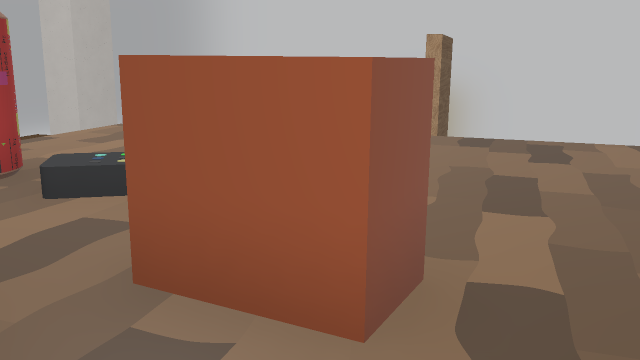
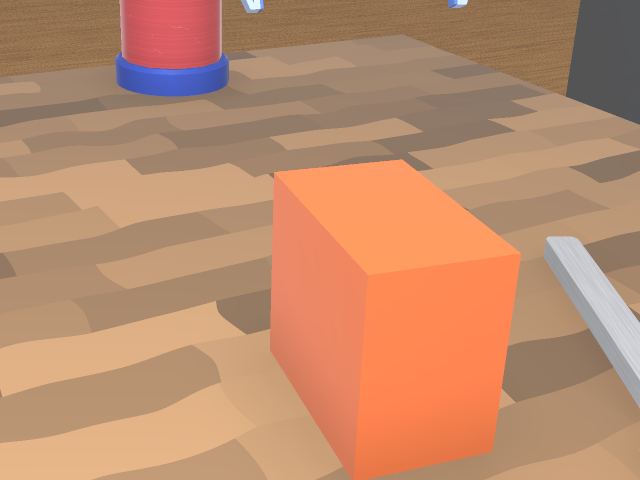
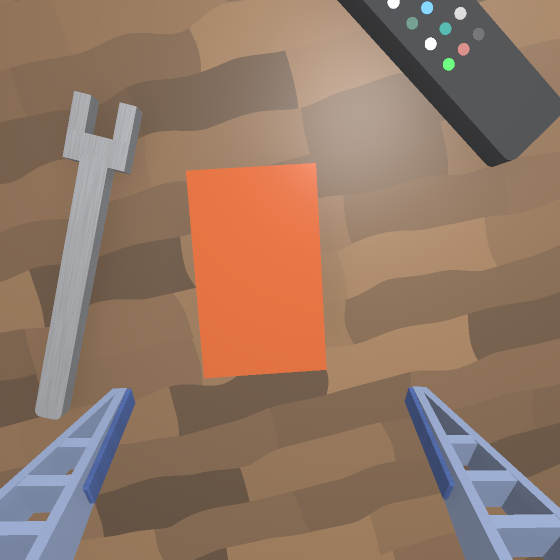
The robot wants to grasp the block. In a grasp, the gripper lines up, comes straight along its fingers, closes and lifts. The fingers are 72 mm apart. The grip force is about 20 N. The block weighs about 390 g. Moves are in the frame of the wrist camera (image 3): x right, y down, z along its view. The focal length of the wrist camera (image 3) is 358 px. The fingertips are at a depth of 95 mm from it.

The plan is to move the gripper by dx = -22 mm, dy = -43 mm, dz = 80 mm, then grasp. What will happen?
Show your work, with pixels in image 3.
Open fingertips: (154, 254) and (302, 255)
Their height above the table: 66 mm
Way in: a finger hits the block at (308, 280).
Answer: A finger hits the block on the way in.
